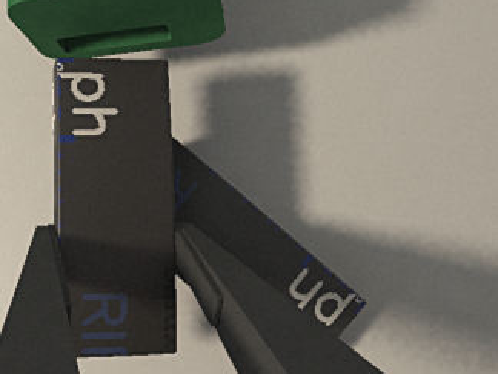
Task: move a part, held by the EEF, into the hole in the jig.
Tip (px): [109, 64]
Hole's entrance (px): [114, 39]
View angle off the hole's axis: 68°
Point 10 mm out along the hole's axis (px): [116, 73]
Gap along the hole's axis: 7.6 mm
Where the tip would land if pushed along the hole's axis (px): [108, 38]
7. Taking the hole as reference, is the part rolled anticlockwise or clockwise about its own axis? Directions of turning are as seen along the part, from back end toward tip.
Clockwise
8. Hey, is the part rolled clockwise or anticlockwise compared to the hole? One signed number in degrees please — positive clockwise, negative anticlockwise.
22
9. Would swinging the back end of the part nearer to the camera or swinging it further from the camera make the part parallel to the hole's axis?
Nearer
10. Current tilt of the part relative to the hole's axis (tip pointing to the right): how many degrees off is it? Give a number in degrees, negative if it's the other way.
1
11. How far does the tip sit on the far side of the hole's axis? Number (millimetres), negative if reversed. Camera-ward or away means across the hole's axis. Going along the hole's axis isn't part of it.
-0.8
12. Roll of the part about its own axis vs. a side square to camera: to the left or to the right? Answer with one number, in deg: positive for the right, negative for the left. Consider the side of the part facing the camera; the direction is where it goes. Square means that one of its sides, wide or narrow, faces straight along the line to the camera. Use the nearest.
10
